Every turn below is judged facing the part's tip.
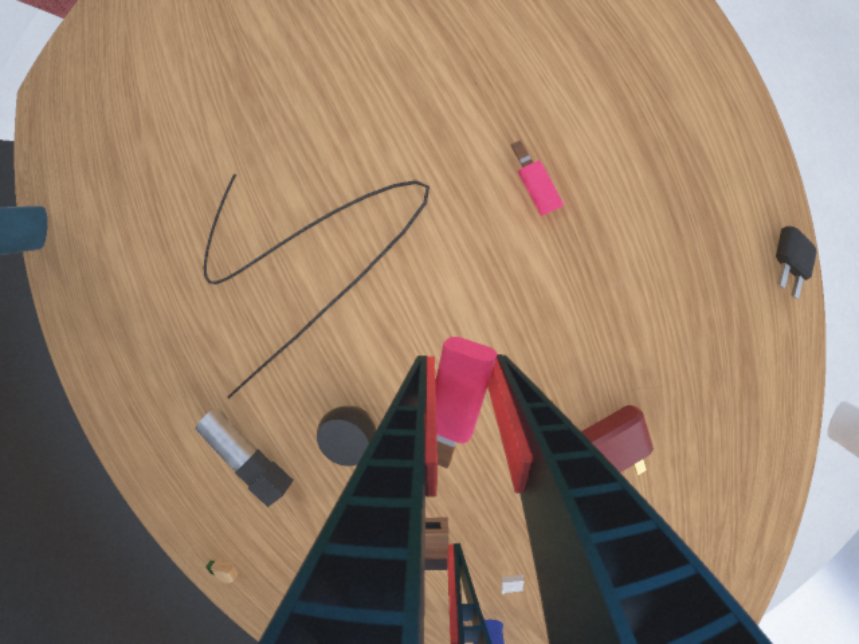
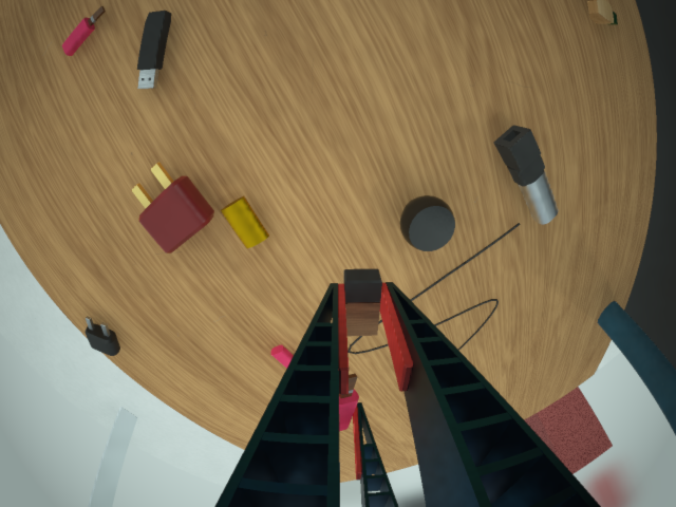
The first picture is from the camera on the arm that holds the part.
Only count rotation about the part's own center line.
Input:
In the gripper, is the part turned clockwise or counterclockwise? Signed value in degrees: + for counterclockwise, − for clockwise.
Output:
24
